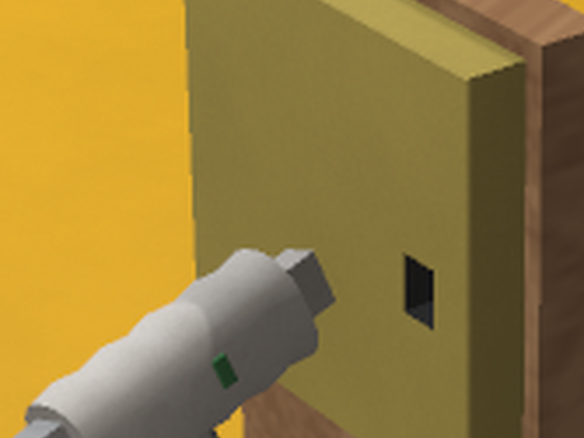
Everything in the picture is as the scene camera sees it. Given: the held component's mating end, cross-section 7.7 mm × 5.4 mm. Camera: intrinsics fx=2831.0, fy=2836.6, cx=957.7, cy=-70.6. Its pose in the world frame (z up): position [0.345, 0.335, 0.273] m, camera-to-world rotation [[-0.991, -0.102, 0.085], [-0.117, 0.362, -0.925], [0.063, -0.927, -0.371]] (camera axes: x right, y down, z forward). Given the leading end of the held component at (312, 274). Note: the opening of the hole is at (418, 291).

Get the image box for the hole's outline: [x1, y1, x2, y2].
[403, 251, 433, 331]

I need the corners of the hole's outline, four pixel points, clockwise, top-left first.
(403, 251), (433, 270), (433, 331), (403, 311)

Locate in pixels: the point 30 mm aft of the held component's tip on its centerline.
(134, 407)

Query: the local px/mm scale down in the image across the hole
8.1

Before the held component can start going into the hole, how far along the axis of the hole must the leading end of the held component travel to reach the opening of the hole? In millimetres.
1.2 mm

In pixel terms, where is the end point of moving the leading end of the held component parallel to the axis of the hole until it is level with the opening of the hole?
(320, 271)

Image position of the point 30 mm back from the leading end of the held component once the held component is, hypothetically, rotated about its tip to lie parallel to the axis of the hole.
(104, 349)

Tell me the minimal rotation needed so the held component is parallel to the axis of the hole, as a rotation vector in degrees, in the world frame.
[10, -7, -9]

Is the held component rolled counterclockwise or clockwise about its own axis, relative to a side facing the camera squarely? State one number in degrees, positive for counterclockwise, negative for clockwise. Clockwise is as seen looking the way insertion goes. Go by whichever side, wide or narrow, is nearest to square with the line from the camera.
-24

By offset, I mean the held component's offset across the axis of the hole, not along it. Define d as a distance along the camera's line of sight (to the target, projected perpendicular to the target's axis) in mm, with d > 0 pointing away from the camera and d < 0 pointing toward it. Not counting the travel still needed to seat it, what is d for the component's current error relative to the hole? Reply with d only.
21.3

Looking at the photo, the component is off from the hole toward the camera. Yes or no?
No

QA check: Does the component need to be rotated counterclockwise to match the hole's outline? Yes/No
No

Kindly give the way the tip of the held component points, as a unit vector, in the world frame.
[-0.47, -0.86, 0.21]

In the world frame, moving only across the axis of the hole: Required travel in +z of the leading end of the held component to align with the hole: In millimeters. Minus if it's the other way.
6.3

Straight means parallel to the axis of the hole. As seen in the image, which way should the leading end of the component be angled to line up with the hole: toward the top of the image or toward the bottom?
bottom

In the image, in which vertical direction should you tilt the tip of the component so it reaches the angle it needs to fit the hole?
Down

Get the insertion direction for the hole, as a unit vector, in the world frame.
[-0.61, -0.79, 0.00]

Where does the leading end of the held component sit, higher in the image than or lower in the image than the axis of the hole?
higher

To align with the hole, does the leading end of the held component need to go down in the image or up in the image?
down
